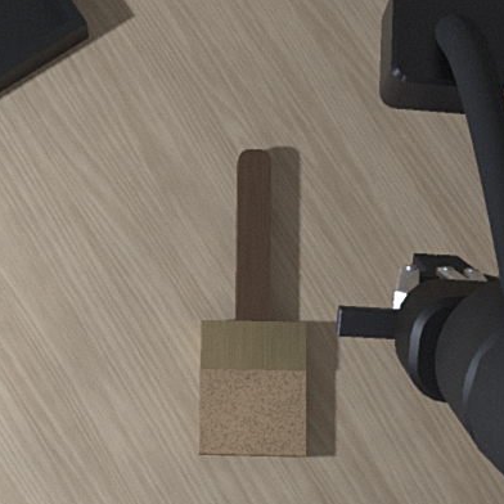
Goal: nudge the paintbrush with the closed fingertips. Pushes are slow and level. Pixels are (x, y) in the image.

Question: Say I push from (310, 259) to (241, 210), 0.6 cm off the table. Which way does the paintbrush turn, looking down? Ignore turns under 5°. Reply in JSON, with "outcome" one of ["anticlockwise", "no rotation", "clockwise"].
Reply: {"outcome": "anticlockwise"}
